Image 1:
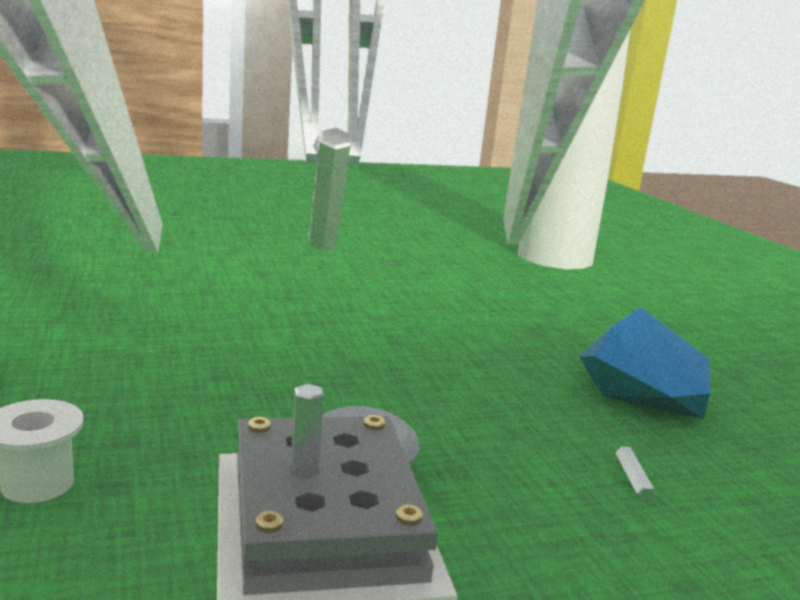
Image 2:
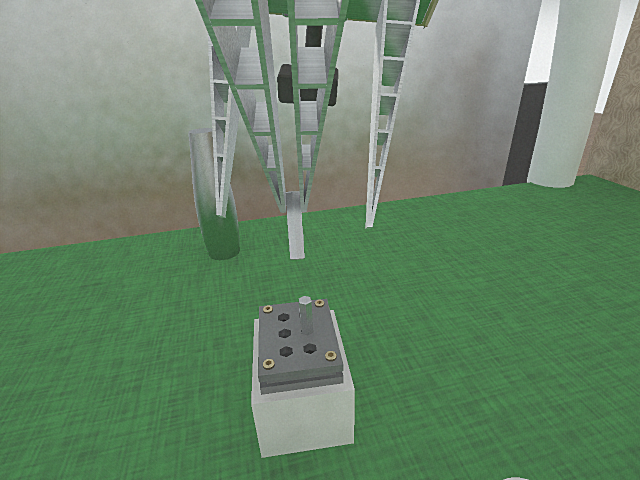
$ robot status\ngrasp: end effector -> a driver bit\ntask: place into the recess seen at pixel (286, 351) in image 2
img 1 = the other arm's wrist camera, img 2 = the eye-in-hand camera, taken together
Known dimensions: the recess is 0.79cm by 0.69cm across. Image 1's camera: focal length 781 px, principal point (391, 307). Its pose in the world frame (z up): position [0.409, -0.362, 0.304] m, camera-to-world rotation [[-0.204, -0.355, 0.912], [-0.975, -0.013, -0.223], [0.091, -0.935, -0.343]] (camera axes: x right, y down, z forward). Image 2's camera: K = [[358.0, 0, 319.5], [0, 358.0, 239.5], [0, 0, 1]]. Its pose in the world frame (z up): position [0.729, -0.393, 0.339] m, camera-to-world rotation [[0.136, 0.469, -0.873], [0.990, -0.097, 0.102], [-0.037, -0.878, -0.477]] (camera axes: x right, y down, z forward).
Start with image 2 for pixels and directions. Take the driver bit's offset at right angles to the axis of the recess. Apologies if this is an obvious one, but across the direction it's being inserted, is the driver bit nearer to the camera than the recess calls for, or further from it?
further
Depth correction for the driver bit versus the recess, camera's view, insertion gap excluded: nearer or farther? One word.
nearer
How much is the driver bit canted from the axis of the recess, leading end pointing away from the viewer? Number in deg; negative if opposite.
-28
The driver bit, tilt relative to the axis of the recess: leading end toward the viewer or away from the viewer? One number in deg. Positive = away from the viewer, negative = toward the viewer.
-28
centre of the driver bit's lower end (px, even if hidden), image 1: (322, 242)
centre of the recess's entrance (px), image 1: (346, 440)
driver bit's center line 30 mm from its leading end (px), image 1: (335, 140)
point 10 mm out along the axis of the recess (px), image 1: (349, 407)
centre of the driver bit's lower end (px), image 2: (297, 259)
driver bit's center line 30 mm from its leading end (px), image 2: (292, 194)
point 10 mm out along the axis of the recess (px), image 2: (284, 337)
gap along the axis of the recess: 55.0 mm
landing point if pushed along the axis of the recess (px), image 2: (304, 347)
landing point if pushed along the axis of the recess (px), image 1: (309, 443)
